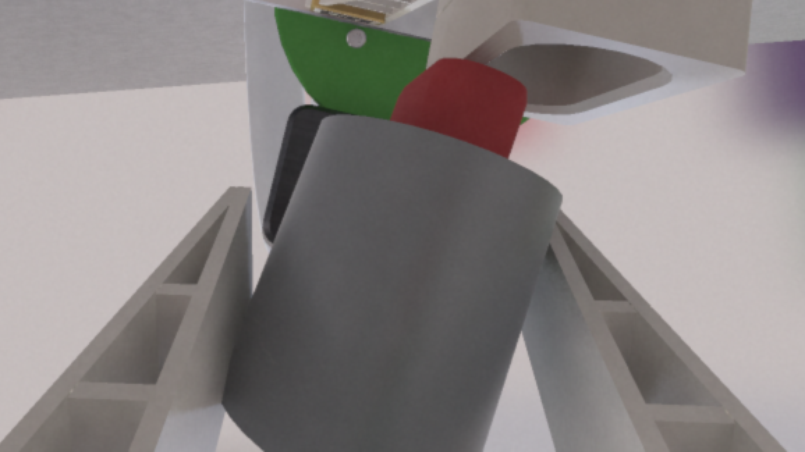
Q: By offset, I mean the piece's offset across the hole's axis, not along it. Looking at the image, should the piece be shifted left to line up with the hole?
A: No
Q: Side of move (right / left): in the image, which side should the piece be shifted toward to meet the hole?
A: Right
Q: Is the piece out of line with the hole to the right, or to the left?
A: left
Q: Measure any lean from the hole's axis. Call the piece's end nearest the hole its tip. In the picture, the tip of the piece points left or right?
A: right
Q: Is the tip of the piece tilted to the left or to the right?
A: The tip is tilted to the right.
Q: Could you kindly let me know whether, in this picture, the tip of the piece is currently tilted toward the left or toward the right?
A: The tip is tilted toward the right.
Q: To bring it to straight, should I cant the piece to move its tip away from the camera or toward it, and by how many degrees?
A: Tip toward the camera, 2°
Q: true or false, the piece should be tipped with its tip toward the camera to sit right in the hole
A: true
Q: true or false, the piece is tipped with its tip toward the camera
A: false
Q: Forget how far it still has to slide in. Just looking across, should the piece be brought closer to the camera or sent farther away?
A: closer
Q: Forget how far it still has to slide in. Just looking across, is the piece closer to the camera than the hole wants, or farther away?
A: farther away
